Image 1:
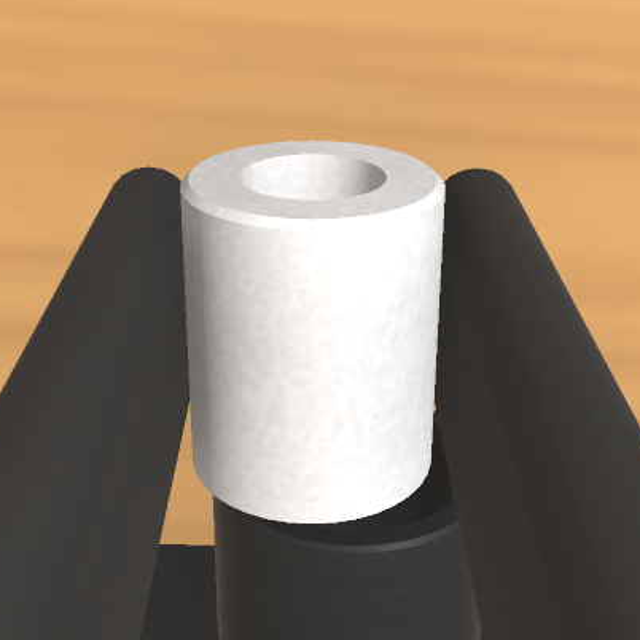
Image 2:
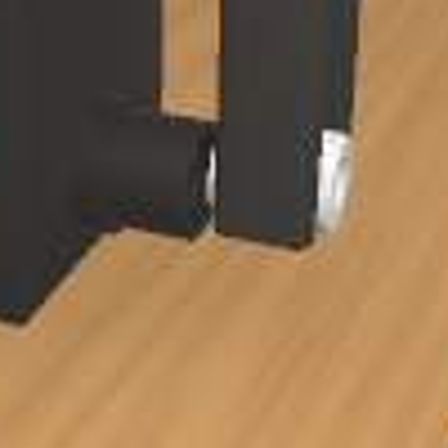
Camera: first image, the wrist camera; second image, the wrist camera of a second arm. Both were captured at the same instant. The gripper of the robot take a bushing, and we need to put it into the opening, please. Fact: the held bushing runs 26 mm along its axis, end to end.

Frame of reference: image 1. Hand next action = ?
Shift the bushing 3.6 mm right and 3.2 mm farther from the camera. Then slide it straight in.

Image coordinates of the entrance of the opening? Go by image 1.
[351, 460]

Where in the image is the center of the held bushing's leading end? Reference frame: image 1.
[311, 451]

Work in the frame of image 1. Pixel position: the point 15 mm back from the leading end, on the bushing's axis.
[312, 297]

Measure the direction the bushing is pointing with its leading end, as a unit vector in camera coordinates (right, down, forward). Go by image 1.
[0.00, 0.92, 0.38]

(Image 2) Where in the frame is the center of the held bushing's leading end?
[224, 163]

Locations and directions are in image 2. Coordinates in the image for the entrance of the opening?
[204, 181]

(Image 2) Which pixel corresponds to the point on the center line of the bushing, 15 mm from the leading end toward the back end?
[291, 175]

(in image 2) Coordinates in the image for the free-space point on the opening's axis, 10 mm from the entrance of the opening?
[249, 189]

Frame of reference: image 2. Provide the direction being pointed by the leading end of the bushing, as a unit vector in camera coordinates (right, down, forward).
[-0.89, -0.19, 0.41]

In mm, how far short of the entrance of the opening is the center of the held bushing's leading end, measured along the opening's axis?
3.0 mm

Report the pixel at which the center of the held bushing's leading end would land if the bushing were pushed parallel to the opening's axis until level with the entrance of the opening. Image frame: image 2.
[210, 160]

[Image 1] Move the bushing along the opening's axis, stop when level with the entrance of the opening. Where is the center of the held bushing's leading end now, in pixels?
[311, 479]

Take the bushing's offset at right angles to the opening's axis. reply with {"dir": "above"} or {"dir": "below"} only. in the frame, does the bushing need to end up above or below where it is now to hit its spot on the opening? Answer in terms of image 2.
{"dir": "below"}

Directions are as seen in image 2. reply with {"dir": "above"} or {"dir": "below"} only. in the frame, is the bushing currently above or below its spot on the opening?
{"dir": "above"}
